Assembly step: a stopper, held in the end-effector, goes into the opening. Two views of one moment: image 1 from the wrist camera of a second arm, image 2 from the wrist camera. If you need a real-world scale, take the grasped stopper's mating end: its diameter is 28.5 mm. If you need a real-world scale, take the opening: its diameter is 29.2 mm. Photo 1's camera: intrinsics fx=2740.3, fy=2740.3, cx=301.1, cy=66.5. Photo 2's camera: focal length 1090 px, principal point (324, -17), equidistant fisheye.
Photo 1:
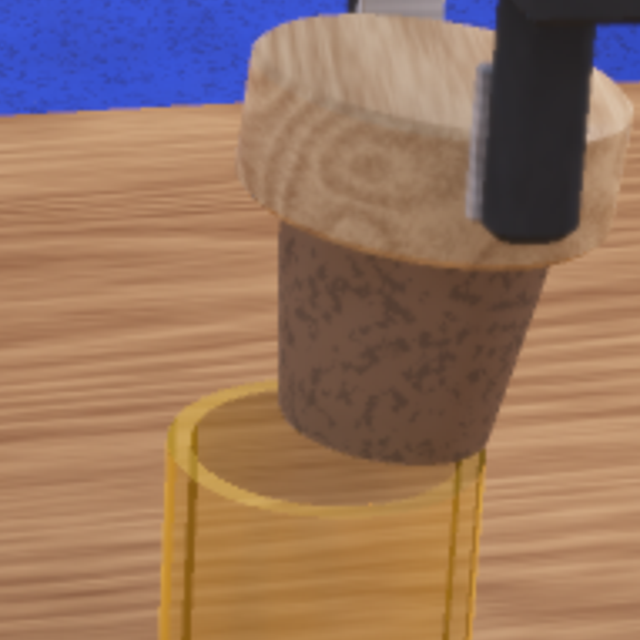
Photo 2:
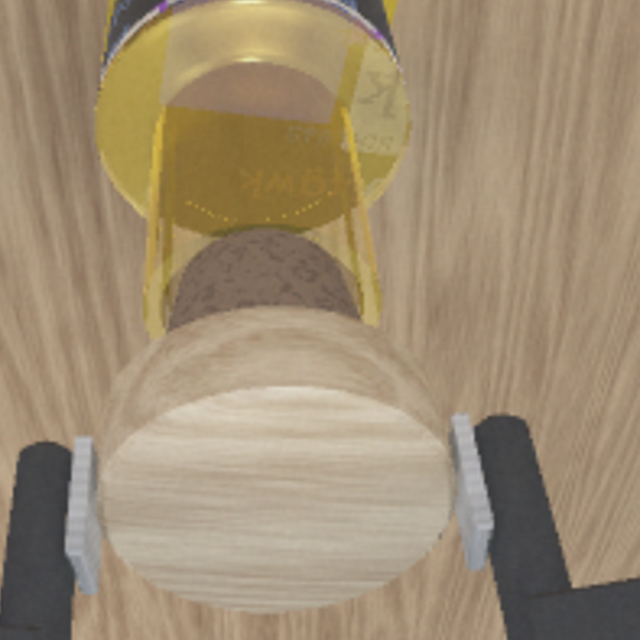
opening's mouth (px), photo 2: (262, 312)
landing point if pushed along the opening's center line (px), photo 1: (382, 441)
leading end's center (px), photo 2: (261, 295)
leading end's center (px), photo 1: (384, 417)
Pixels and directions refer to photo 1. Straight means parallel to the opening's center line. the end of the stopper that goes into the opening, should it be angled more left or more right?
right
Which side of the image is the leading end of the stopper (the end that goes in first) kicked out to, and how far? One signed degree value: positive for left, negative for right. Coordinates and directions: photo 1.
5.5°
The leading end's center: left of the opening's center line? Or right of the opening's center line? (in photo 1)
right
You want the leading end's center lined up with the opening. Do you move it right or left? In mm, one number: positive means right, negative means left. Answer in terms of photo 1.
-6.0
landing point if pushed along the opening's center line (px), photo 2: (260, 281)
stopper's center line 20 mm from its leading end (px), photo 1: (413, 244)
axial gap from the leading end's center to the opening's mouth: 2.8 mm
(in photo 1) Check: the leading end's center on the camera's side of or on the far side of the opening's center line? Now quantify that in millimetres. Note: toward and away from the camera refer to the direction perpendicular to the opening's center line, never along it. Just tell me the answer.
1.7 mm to the far side
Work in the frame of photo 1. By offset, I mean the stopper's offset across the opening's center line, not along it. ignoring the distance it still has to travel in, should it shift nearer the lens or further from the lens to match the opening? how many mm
nearer the lens, 1.7 mm
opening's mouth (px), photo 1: (326, 444)
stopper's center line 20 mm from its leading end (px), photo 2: (269, 397)
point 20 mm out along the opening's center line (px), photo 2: (269, 421)
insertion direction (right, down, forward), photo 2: [-0.08, -0.48, 0.87]
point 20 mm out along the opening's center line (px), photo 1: (336, 270)
